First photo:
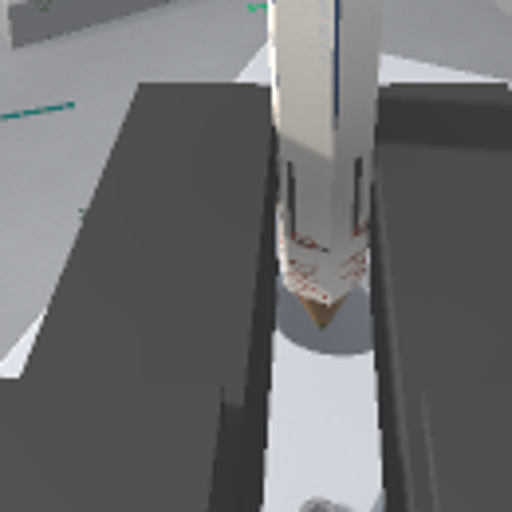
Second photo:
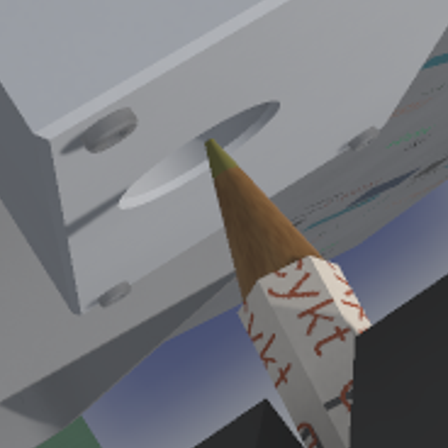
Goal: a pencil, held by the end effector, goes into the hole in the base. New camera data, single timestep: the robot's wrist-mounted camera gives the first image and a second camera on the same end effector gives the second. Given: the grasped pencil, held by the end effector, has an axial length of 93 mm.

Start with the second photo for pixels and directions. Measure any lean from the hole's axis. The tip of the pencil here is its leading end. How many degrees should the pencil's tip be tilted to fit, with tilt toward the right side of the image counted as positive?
-4°
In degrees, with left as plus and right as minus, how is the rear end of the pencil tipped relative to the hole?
+4°
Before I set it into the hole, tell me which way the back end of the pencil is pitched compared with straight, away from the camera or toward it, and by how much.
Toward the camera by 21°
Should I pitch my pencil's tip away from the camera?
No.
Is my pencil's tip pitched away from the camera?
Yes.
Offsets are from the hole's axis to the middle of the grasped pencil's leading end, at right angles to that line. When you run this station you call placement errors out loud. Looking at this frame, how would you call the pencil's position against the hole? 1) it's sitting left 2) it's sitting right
2
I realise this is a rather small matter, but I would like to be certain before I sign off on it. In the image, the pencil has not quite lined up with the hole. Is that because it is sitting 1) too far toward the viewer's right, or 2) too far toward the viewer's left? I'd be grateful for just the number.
1
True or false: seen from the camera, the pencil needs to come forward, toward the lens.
False
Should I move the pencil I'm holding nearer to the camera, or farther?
I should move it farther.
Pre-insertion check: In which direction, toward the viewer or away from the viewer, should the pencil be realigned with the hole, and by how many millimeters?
Away from the viewer, 5.1 mm
